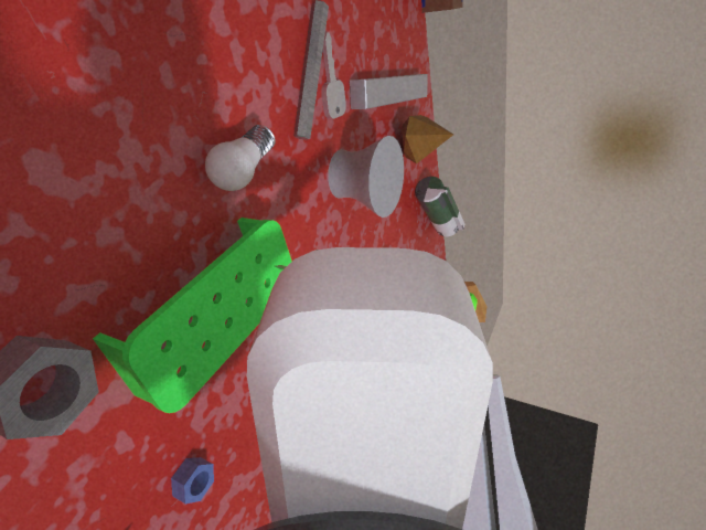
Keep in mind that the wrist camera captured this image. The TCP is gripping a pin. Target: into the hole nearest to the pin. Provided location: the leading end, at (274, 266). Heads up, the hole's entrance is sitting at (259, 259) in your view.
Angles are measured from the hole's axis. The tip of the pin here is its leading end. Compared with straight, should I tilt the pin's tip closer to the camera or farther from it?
Farther from the camera.
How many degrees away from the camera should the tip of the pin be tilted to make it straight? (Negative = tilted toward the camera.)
10.2°
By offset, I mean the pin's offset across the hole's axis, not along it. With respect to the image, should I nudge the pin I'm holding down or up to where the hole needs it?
up
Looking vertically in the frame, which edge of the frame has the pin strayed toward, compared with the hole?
The bottom edge
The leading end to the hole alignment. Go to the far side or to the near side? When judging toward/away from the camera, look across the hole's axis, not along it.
near side
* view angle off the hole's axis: 49.9°
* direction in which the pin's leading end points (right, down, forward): [-0.93, -0.17, 0.31]
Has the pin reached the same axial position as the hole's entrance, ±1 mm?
no
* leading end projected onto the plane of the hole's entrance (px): (261, 263)
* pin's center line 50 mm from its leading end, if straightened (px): (381, 287)
